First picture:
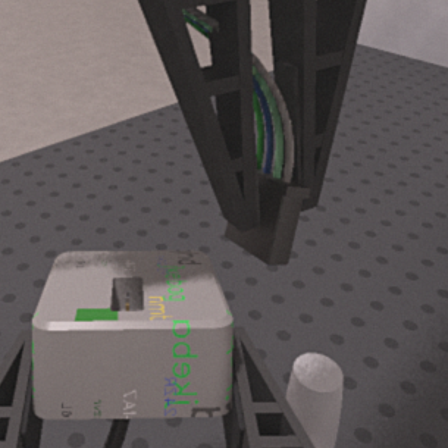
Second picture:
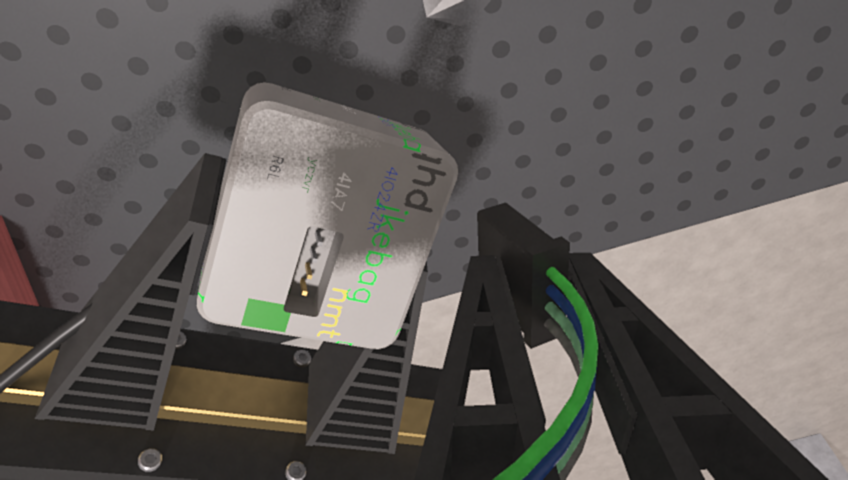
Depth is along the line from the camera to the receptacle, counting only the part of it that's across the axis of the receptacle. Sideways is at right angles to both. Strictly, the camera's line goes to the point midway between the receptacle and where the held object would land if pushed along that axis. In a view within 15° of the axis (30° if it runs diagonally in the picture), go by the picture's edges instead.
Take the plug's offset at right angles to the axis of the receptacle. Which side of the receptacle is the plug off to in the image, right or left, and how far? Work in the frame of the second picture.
Right, 27.3 mm

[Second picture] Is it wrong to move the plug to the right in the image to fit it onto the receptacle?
Yes

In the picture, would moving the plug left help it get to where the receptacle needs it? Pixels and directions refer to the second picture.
Yes

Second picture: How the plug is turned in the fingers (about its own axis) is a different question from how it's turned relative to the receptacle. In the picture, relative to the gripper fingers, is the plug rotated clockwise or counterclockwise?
It's rotated counterclockwise.

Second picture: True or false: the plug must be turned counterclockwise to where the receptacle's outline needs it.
False

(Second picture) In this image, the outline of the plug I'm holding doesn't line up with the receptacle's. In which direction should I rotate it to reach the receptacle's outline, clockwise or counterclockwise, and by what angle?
Clockwise, 27°.

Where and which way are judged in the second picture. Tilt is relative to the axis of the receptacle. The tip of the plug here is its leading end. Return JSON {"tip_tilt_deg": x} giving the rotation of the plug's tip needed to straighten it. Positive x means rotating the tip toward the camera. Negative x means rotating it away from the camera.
{"tip_tilt_deg": -9}

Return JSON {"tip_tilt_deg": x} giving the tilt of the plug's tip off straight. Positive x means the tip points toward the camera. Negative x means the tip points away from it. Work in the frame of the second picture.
{"tip_tilt_deg": 9}

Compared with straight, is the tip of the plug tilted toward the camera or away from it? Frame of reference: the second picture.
The tip is tilted 9° toward the camera.

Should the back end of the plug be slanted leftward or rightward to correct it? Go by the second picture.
It should be slanted leftward.
